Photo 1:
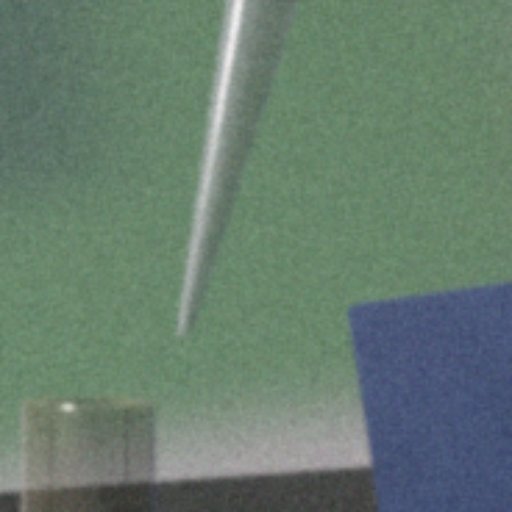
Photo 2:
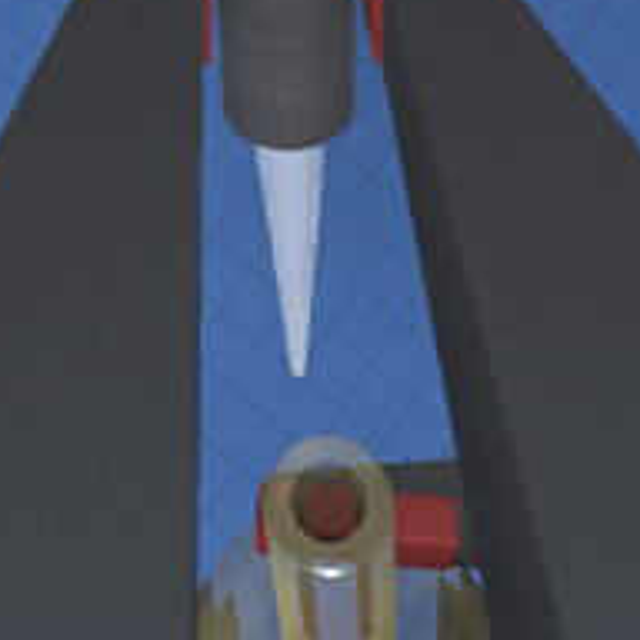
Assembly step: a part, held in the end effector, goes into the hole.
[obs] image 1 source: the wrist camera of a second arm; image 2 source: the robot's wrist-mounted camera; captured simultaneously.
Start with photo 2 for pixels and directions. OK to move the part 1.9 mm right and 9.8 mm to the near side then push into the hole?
No. Swing the part's back end 2.2 degrees left and 12.3 degrees to the near side, pivoting on its tip. Then make that move, and guide it straight in.
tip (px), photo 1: x=184, y=334
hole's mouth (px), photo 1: x=88, y=400
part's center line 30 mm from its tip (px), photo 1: x=254, y=32
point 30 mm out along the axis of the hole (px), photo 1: x=89, y=87
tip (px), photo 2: x=298, y=369
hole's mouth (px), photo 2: x=328, y=500
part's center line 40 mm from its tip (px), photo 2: x=287, y=65
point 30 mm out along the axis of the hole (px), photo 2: x=317, y=355
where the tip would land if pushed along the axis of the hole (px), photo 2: x=300, y=398
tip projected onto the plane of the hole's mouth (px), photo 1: x=183, y=398
